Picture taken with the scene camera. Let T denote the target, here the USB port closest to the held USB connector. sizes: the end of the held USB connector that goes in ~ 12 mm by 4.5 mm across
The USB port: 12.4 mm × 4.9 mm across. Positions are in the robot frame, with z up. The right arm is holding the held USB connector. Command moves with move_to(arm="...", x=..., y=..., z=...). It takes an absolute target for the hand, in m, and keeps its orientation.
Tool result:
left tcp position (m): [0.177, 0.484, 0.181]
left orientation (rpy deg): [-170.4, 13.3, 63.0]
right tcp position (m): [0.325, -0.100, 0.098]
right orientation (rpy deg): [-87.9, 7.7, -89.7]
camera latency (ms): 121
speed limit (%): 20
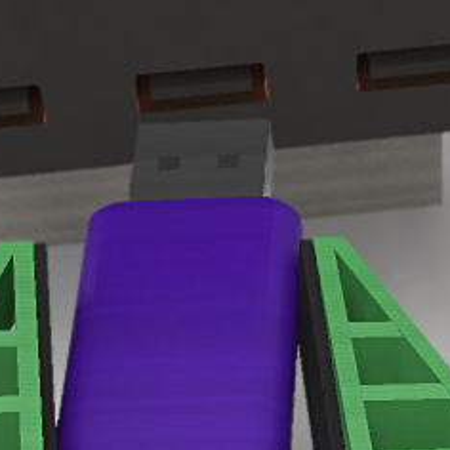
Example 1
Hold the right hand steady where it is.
move_to(arm="right", x=0.325, y=-0.100, z=0.098)
